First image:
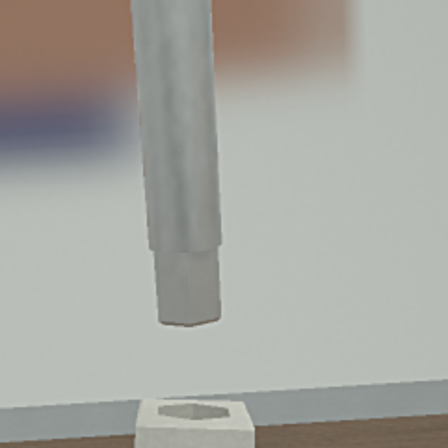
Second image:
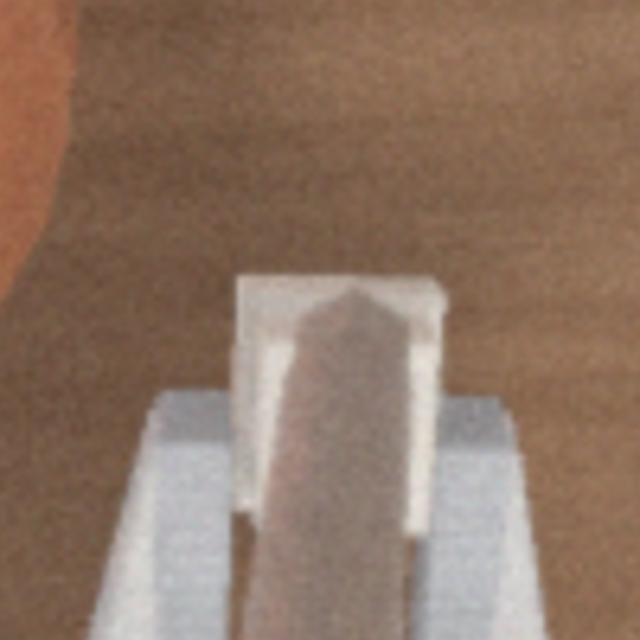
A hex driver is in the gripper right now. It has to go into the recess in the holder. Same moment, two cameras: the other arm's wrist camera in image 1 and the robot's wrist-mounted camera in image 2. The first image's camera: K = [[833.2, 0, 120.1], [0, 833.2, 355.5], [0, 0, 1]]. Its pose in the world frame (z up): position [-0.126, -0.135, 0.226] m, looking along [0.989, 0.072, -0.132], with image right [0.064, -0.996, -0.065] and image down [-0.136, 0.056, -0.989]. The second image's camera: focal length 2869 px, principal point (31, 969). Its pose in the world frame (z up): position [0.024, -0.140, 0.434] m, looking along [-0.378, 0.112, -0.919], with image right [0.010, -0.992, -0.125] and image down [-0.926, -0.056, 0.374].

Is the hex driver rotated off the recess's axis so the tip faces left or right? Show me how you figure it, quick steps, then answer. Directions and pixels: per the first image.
Tip at (189, 318)
30 mm back along its center line: (175, 86)
If it were straight, that would be at (196, 89)
The difference has a component of 19.8 px left
At about 7.88 px/mm, that's 19.8 / 7.88 = 2.5 mm
Its back end leans asin(2.5 / 30) = 5° that way, so its tip points right
So: right
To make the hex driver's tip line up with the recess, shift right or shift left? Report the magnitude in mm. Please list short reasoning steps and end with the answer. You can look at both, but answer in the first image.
Tip at (189, 318), recess at (193, 411)
Gap along the axis ≈ 10.8 mm
Pushed straight in, it lands at (187, 396)
Its miss has a component of 6.4 px left
Scale that way ≈ 7.62 px/mm
Offset = 6.4 / 7.62 = 0.8 mm
So: right, 0.8 mm
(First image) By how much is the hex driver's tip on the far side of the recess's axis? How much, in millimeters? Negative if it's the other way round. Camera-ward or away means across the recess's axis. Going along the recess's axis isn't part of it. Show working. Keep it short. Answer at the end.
The first image: tip at (189, 318), recess at (193, 411)
The second image: tip at (352, 346), recess at (346, 438)
Let g be the gap along the axis, d the offset away from the first image's camera, and s the offset to the right in the first image
s ≈ -0.8 mm
In the first image it looks 12.5 mm out along the axis: 0.98 g + 0.21 d = 12.5
In the second image it looks -6.4 mm out along the axis: 0.22 g - 0.92 d + 0.32 s = -6.4
Solving: g = 10.8 mm, d = 9.3 mm
So: +9.3
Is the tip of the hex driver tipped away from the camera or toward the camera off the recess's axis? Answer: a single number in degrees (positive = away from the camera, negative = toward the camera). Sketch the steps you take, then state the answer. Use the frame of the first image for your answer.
If it were straight, the hex driver would be seen about 84° from end-on
It's seen about 74° from end-on
Its back end leans 84 - 74 = 10° toward the camera, so its tip points away from the camera
So: +10
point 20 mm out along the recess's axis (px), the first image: (198, 251)
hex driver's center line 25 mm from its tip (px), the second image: (339, 474)
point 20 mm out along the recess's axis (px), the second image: (362, 497)
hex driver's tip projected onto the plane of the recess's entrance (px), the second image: (344, 321)
